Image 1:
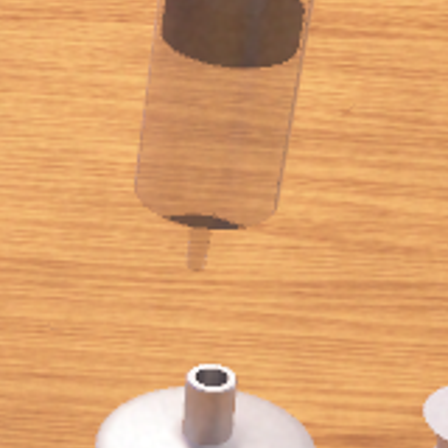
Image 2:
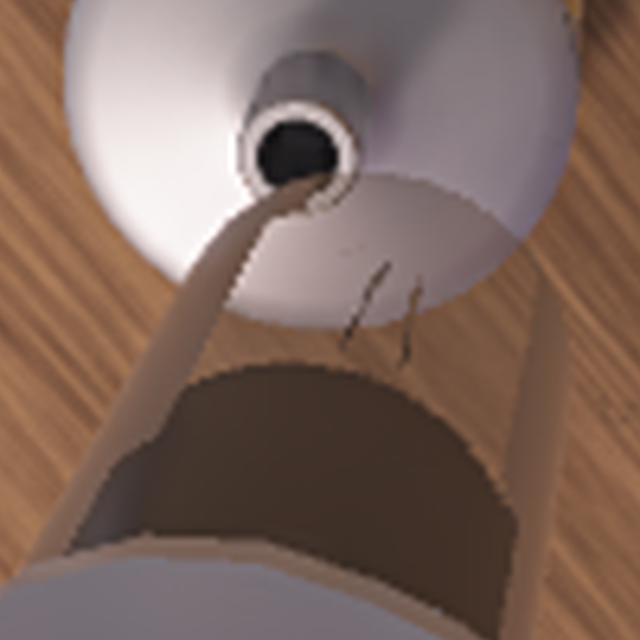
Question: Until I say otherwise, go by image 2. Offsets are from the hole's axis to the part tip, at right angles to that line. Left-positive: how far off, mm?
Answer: -9 mm

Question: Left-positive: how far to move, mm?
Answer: 9 mm

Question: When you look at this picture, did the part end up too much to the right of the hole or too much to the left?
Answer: right

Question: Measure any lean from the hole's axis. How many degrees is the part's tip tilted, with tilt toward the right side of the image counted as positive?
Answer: 3°

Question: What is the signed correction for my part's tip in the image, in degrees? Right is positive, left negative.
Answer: -3°

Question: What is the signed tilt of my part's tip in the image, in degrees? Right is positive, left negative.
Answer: 3°

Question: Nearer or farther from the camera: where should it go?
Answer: farther

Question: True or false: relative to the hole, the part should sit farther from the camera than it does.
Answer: True

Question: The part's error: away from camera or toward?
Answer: Toward the camera.

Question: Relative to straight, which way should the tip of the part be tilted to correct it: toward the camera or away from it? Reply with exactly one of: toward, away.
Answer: toward
